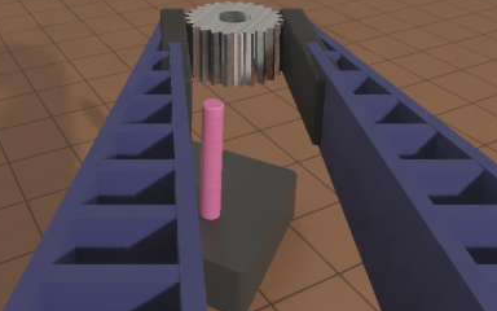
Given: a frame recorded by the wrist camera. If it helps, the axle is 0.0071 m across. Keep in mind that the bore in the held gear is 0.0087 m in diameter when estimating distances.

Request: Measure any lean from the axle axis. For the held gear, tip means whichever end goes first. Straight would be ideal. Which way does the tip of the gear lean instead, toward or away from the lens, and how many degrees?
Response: Toward the lens, 2°
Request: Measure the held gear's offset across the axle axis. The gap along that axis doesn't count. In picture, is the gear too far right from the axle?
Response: Yes
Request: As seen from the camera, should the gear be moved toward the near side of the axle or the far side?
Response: far
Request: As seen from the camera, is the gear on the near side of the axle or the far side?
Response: near
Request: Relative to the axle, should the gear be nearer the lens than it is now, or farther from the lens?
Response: Farther
